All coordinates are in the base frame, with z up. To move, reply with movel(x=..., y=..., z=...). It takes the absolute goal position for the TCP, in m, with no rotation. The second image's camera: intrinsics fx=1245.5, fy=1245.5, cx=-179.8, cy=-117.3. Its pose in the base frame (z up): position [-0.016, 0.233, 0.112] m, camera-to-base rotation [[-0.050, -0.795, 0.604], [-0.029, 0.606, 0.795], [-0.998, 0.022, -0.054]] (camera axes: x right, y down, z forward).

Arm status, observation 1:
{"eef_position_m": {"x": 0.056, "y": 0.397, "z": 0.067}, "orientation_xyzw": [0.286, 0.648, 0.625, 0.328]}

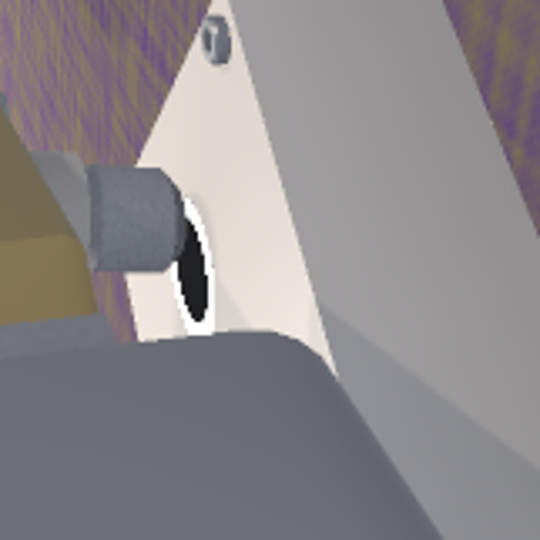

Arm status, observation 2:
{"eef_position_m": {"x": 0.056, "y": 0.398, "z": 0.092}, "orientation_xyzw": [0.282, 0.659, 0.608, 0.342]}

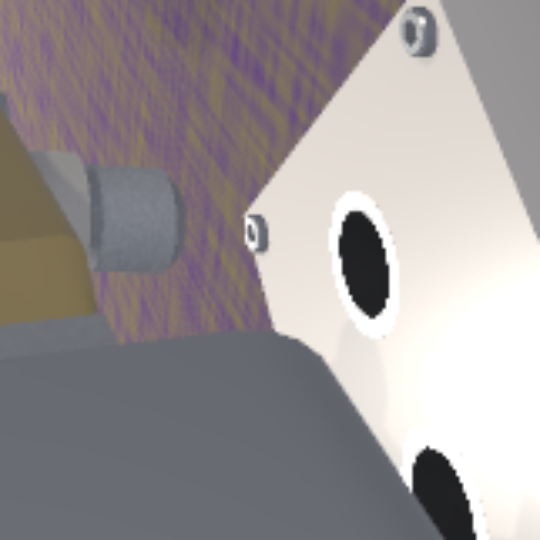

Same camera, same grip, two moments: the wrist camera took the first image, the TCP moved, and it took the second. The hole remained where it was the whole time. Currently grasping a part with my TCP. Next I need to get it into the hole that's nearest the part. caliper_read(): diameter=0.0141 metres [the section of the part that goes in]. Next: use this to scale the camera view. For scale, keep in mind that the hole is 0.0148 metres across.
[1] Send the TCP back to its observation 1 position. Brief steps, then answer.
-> Now at {"x": 0.056, "y": 0.398, "z": 0.092}
Move by {"x": 0.000, "y": -0.001, "z": -0.025}
x: 0.056 + 0.000 = 0.056
y: 0.398 - 0.001 = 0.397
z: 0.092 - 0.025 = 0.067
So: movel(x=0.056, y=0.397, z=0.067)

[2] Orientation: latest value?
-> [0.282, 0.659, 0.608, 0.342]

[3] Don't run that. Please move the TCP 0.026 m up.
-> movel(x=0.056, y=0.398, z=0.118)
